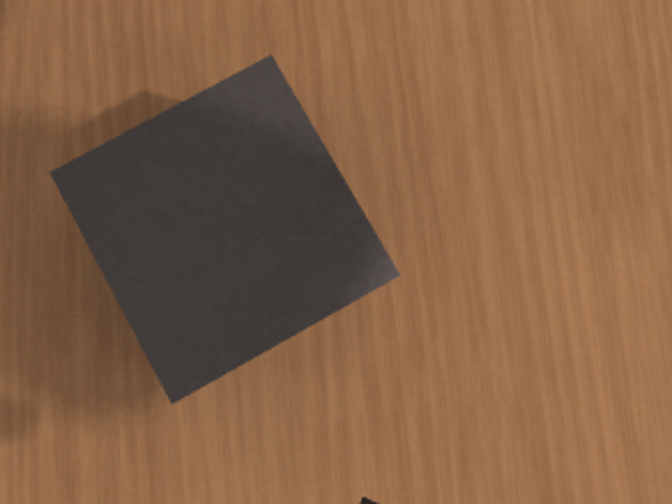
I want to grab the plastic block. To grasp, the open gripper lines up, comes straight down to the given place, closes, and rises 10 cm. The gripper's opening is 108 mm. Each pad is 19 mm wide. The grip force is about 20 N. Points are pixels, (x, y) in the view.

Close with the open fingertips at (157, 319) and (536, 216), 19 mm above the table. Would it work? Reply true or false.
false
